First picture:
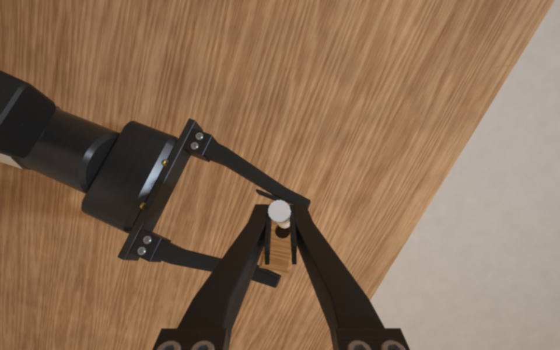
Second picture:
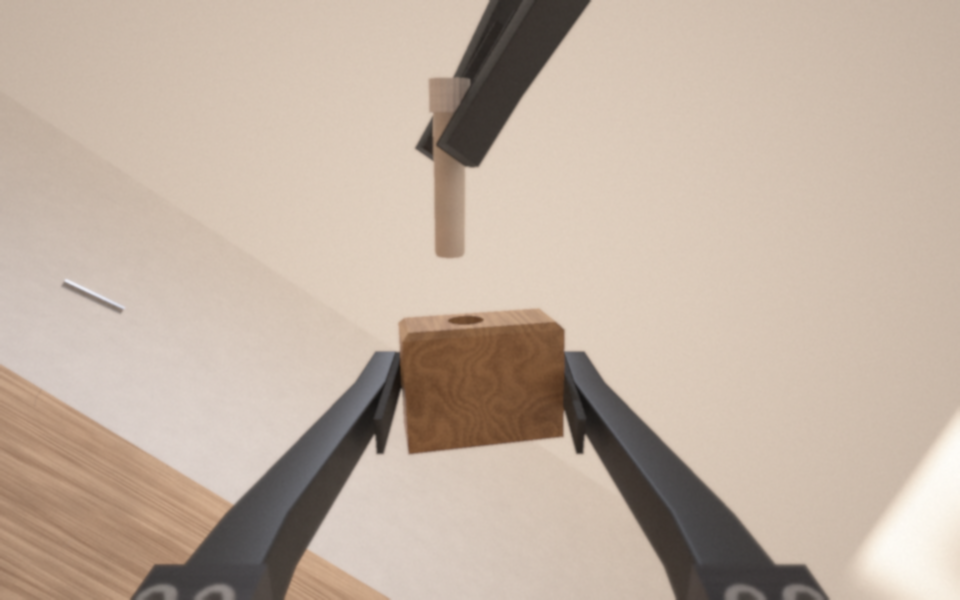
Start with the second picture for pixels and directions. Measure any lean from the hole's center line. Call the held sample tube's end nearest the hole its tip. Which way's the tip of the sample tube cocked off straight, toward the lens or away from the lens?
Away
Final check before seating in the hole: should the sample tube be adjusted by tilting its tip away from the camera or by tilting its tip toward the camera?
It should be adjusted by tilting its tip 4° toward the camera.
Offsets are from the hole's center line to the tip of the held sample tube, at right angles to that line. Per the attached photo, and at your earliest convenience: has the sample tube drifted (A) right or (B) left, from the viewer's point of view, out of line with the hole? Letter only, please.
B
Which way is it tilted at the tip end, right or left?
left
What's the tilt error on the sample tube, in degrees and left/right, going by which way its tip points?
2° left
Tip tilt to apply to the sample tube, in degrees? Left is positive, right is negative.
-2°
